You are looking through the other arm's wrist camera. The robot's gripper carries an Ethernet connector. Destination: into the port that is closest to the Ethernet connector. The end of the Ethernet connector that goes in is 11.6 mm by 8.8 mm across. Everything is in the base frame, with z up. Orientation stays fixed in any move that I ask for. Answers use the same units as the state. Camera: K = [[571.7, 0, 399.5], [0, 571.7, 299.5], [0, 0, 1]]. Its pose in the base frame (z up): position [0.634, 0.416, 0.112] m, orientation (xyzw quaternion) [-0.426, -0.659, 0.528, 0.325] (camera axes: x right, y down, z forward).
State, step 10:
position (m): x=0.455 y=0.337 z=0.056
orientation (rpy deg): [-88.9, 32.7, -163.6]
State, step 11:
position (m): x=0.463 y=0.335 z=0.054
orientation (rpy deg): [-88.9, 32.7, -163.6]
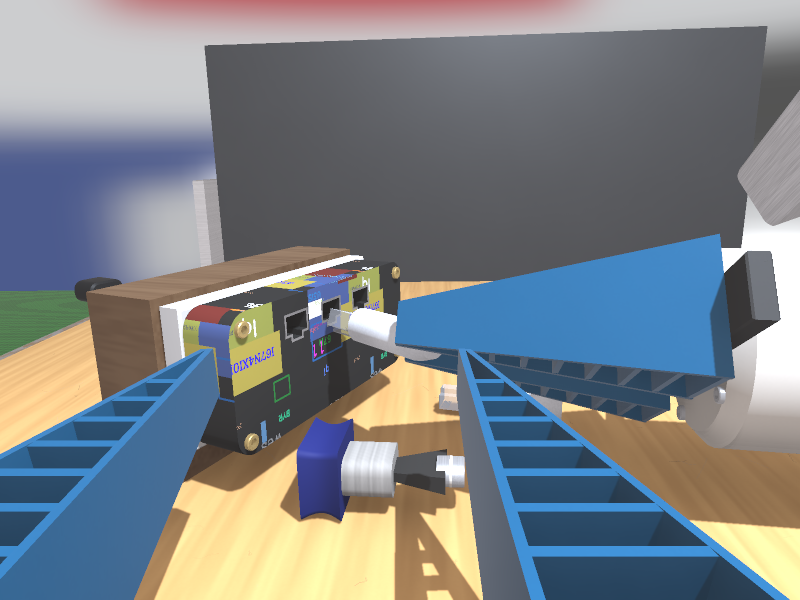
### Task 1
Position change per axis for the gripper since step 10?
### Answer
x=0.008 y=-0.002 z=-0.002

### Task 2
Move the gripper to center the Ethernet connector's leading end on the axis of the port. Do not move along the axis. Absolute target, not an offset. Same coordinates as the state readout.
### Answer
x=0.463 y=0.335 z=0.057

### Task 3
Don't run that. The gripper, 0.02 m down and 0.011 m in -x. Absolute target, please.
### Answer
x=0.452 y=0.335 z=0.034
